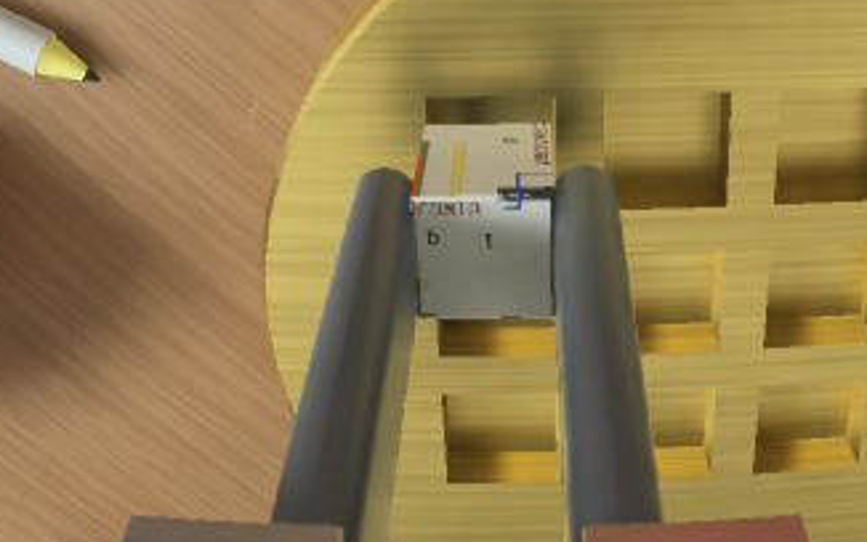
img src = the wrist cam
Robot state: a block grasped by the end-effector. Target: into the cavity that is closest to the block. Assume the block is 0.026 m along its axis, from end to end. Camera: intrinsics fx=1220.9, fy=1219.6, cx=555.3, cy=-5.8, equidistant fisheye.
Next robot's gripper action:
It's lined up and straight, so guide it straight in.
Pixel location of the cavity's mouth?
(490, 155)
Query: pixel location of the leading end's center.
(489, 179)
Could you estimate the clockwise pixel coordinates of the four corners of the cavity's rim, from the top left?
(424, 96), (553, 95), (555, 211), (430, 212)
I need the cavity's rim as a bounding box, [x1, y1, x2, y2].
[424, 95, 555, 212]
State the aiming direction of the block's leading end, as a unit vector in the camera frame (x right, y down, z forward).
[-0.02, -0.27, 0.96]
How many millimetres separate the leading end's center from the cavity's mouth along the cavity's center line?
9 mm
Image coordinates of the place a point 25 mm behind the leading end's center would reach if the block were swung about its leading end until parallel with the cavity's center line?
(484, 257)
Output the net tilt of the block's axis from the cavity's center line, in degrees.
0°
